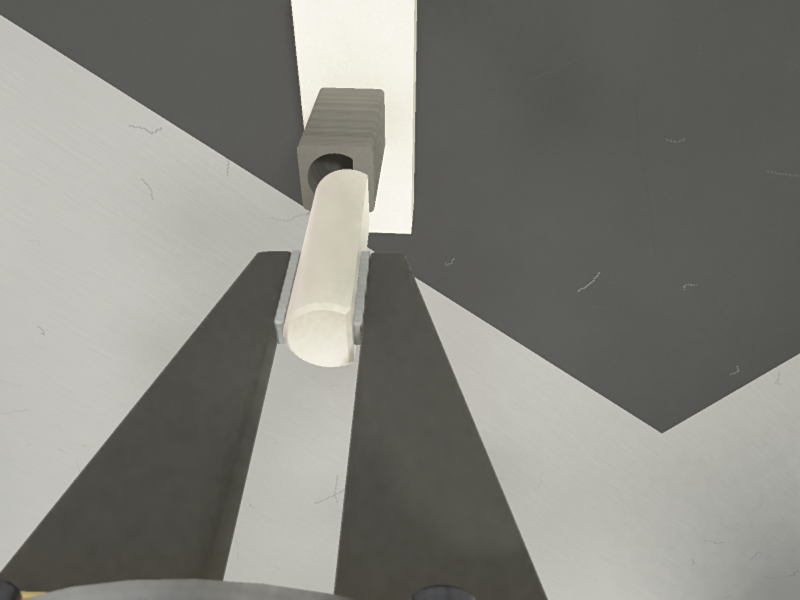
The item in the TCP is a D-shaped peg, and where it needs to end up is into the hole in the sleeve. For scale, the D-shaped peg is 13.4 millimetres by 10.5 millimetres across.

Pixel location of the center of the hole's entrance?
(336, 179)
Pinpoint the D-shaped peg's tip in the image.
(349, 197)
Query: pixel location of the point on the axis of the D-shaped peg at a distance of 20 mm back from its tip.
(339, 258)
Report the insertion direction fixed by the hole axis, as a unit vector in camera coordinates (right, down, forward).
[0.06, -0.65, 0.76]
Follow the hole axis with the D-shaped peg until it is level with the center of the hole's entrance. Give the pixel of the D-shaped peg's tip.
(361, 146)
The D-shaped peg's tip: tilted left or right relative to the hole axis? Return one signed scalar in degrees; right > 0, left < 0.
-2.1
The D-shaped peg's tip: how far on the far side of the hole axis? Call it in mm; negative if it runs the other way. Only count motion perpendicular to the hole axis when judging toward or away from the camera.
-10.0
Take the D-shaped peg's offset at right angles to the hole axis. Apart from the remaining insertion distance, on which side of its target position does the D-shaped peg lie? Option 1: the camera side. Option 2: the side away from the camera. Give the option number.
1
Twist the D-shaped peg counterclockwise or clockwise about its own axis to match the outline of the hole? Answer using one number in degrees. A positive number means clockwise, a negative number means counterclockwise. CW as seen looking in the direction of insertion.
+0.3
